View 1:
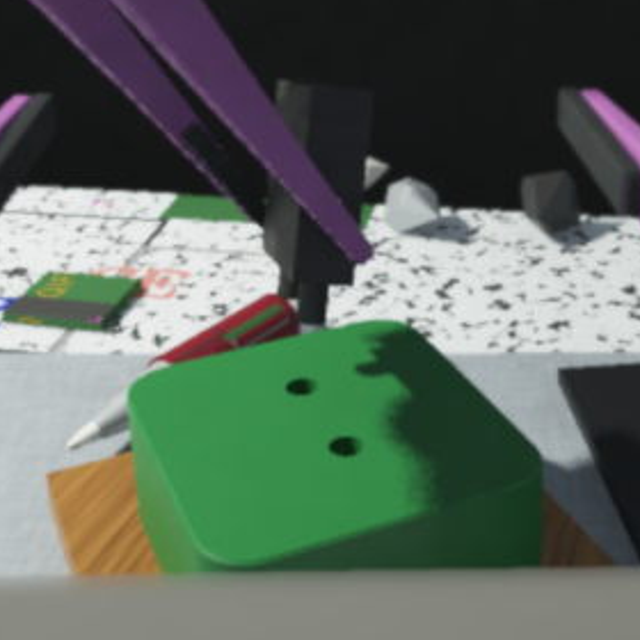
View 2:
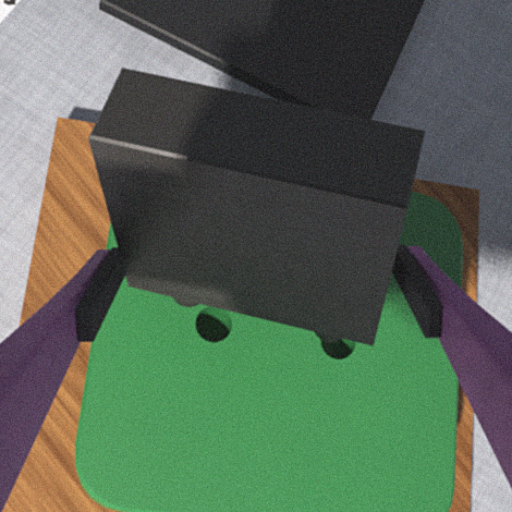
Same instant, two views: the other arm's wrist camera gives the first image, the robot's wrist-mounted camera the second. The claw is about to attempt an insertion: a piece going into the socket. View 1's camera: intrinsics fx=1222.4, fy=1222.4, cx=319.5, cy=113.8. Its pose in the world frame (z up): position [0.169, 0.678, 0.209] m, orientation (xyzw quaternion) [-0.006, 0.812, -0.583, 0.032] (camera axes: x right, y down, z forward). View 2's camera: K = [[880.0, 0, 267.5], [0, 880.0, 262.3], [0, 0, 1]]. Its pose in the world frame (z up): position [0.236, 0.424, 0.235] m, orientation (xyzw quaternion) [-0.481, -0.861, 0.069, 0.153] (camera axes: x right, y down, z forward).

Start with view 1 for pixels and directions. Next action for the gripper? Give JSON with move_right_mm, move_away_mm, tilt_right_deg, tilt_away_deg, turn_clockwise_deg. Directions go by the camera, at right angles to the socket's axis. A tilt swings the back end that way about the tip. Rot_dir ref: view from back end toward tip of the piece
{"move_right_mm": 3.9, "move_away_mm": -7.1, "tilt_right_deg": -9, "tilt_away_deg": -16, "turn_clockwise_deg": -11}

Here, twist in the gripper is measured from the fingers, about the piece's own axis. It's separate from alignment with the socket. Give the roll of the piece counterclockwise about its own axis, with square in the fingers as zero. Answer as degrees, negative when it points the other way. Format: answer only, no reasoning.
-16
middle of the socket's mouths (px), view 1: (323, 415)
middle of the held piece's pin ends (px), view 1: (299, 309)
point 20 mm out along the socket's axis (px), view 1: (319, 336)
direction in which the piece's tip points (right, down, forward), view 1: [-0.10, 0.99, 0.03]
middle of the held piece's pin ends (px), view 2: (259, 309)
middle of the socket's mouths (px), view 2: (276, 332)
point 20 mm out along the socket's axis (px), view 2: (298, 312)
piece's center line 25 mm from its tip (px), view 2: (258, 236)
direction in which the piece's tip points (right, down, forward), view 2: [0.00, 0.51, 0.86]
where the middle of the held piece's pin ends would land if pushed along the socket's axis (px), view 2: (238, 333)
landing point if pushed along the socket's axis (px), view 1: (304, 399)

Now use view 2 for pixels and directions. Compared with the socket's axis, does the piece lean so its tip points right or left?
right

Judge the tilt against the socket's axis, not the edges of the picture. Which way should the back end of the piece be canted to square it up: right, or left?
It should be canted right.
